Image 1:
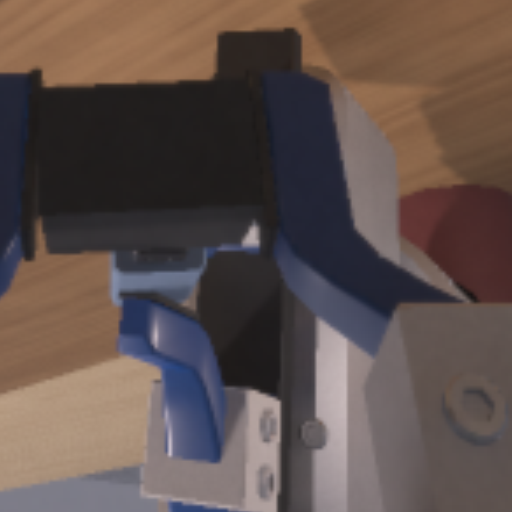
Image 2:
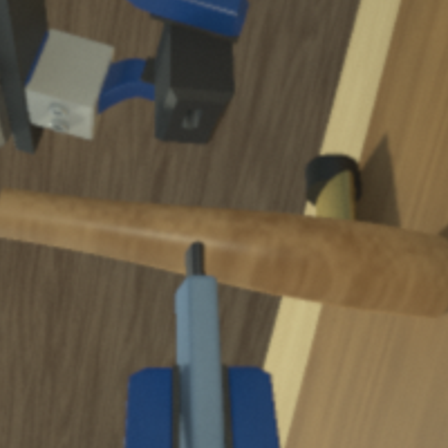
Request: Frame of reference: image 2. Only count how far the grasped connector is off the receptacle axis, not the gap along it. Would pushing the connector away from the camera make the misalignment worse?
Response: No
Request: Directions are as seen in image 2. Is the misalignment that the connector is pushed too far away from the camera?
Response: No
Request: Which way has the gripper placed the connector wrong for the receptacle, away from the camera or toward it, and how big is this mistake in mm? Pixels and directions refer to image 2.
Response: Toward the camera, 1.7 mm.
